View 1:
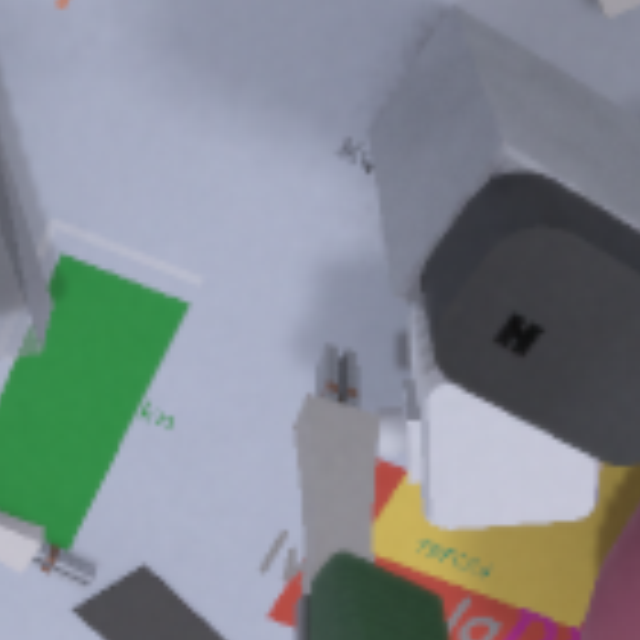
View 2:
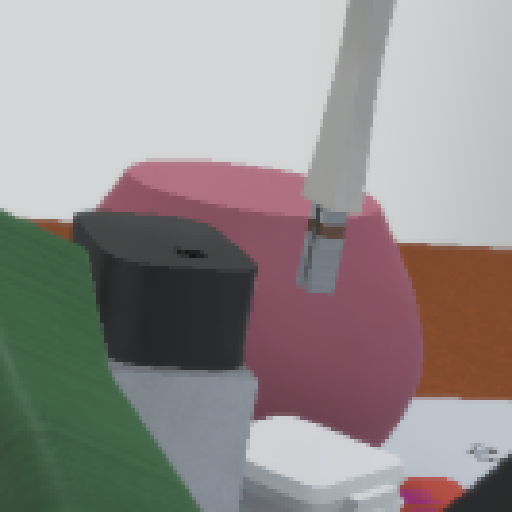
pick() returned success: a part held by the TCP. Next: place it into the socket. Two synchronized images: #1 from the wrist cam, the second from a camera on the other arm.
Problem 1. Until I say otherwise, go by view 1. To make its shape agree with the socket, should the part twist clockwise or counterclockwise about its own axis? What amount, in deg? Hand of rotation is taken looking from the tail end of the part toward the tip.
Hard to tell from this view: probably between 23° clockwise and 15° counterclockwise. A closer look or another angle would help.
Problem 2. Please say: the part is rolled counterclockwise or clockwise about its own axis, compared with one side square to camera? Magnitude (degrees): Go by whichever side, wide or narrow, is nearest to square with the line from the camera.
Can't tell exactly from this view: probably between 44° clockwise and 5° clockwise. I'd look again from closer, or from another side.
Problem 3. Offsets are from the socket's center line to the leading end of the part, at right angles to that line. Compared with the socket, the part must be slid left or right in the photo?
Right
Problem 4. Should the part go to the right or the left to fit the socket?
It should go to the right.
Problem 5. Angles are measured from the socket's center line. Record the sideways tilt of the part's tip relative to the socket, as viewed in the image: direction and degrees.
Right, 2°
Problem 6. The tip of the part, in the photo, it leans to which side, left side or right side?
right
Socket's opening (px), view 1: (518, 335)
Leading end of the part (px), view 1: (336, 360)
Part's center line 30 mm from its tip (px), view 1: (337, 504)
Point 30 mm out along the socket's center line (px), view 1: (556, 473)
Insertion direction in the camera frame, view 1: [-0.03, -0.63, 0.78]
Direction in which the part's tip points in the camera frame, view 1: [0.00, -0.63, 0.77]
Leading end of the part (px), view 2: (314, 289)
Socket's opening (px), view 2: (191, 253)
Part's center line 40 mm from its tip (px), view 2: (364, 35)
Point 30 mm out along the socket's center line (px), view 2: (217, 73)
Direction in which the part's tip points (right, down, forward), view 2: [-0.14, 0.97, 0.22]
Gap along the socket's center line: 0 mm
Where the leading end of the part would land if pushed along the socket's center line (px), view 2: (314, 290)
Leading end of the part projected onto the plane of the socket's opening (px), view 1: (336, 359)
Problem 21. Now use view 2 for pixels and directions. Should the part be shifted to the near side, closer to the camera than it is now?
No
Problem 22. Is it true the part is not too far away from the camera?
Yes
